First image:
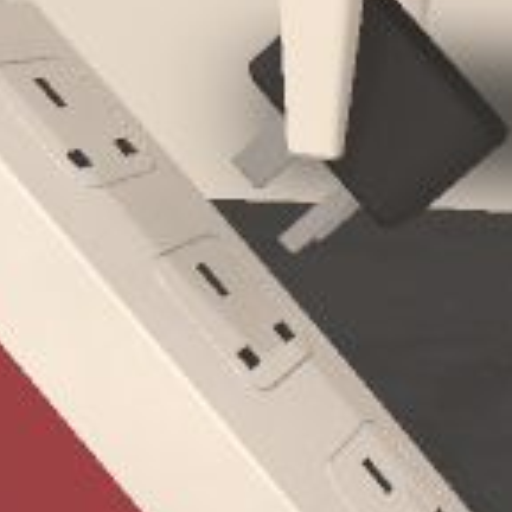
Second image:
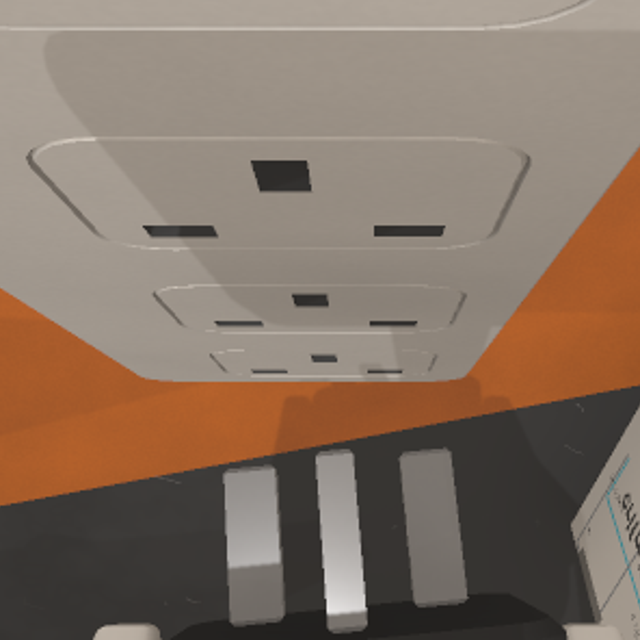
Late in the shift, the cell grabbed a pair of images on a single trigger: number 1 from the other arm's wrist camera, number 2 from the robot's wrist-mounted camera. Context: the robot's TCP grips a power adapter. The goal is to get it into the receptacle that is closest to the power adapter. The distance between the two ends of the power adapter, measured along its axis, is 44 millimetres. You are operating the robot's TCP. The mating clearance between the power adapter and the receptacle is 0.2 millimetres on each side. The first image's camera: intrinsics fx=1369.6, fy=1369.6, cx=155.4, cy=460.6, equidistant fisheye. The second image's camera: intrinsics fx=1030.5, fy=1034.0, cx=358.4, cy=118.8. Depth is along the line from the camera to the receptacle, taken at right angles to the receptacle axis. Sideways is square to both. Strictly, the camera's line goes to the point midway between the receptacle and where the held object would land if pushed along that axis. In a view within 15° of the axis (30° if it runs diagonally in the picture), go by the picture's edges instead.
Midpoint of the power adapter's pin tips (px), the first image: (270, 202)
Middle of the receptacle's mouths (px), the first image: (236, 308)
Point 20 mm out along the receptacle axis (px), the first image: (306, 246)
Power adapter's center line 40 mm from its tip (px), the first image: (419, 70)
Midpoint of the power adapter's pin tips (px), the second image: (336, 455)
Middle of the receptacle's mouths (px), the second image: (313, 311)
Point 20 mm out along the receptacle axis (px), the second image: (311, 468)
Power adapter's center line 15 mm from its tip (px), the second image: (347, 595)
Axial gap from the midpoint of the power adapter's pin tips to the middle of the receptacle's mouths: 19.0 mm
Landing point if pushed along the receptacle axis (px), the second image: (337, 294)
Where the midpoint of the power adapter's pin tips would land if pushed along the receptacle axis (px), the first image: (206, 262)
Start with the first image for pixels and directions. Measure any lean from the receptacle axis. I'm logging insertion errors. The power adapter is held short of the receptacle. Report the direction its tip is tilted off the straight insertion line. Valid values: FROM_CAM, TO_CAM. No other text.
TO_CAM
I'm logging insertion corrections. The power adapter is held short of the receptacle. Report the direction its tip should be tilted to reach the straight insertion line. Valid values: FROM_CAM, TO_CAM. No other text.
FROM_CAM
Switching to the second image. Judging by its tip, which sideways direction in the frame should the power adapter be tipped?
Right
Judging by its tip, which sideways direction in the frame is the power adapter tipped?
Left
